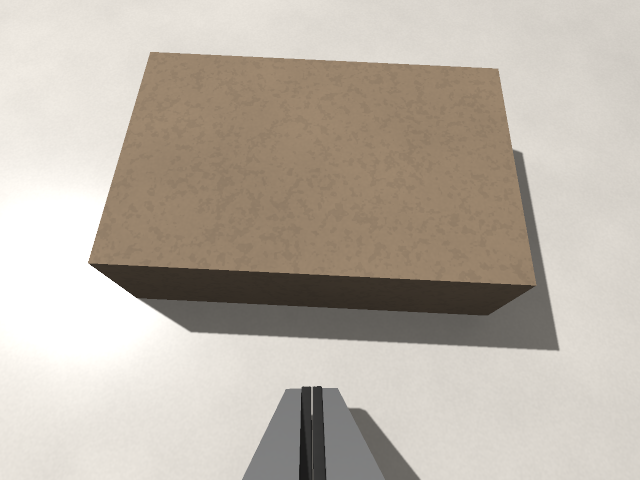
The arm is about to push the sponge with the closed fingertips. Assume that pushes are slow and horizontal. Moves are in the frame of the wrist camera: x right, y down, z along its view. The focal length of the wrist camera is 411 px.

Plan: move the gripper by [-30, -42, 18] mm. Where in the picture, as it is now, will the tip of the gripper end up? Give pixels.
[200, 221]

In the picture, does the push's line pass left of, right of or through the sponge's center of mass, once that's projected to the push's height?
Left of it

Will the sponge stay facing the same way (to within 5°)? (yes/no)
no

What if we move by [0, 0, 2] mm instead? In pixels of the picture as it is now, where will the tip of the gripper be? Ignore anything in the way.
[310, 399]
